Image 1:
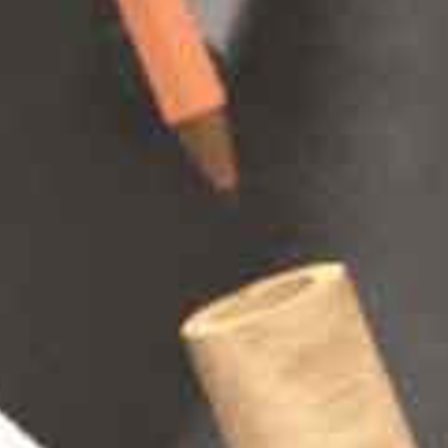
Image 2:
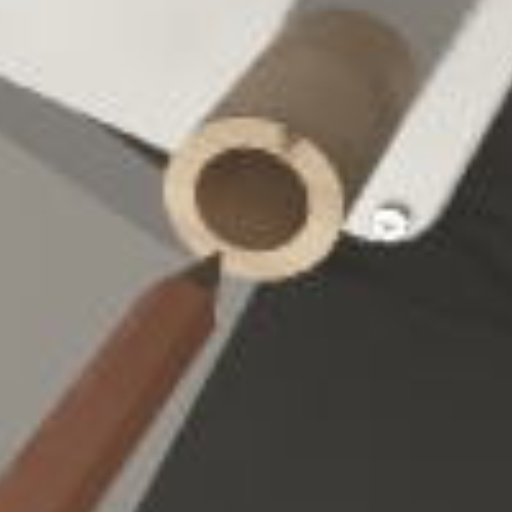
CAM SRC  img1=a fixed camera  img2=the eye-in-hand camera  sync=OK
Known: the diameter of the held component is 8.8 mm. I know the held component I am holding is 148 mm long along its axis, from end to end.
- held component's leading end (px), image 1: [237, 212]
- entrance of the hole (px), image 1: [263, 299]
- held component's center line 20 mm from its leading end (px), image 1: [179, 66]
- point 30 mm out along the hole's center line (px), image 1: [176, 81]
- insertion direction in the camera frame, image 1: [0.37, 0.93, 0.07]
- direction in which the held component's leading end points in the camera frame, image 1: [0.37, 0.93, 0.07]
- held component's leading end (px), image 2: [219, 253]
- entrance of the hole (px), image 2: [250, 200]
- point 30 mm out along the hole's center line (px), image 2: [168, 313]
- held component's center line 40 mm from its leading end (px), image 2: [92, 431]
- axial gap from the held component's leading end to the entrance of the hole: 0.012 m
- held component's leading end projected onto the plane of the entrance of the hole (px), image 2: [249, 211]
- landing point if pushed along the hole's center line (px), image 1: [271, 297]

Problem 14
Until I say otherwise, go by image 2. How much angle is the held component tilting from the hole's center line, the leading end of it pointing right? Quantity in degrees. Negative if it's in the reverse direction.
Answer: 0
